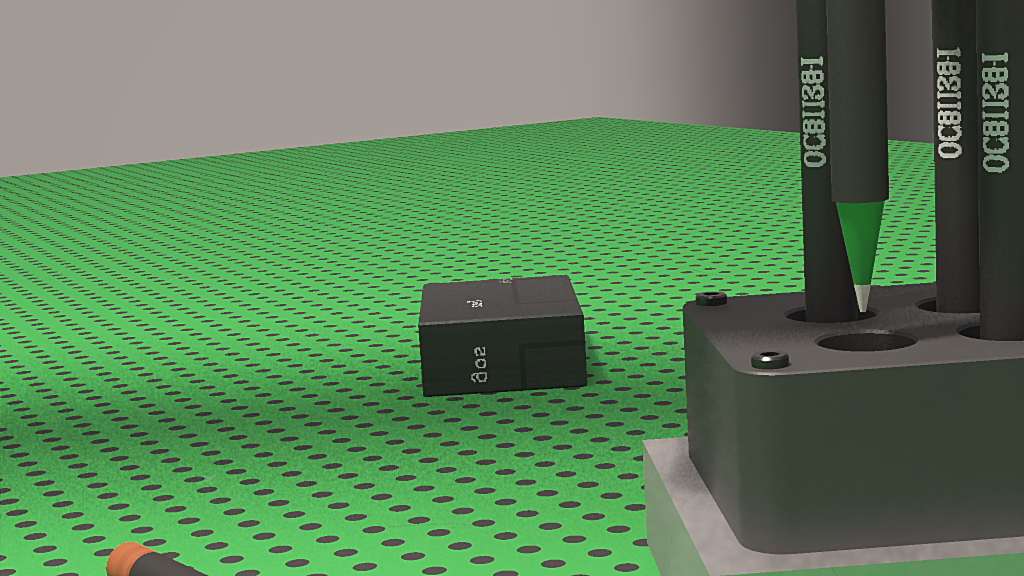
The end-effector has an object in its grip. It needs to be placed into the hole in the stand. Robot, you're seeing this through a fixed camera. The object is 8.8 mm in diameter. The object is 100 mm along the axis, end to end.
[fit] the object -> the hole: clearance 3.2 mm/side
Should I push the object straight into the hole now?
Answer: Yes. It's lined up and straight, so slide it straight in.

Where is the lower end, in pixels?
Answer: (863, 311)

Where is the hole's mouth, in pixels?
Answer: (866, 340)

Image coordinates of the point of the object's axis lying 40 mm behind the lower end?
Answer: (856, 55)

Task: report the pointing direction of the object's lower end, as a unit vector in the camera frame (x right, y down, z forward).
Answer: [0.06, 0.98, 0.18]

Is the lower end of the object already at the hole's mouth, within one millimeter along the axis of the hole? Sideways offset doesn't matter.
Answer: no

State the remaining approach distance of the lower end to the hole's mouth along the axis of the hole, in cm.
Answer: 0.5 cm

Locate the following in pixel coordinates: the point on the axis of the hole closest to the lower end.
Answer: (865, 310)
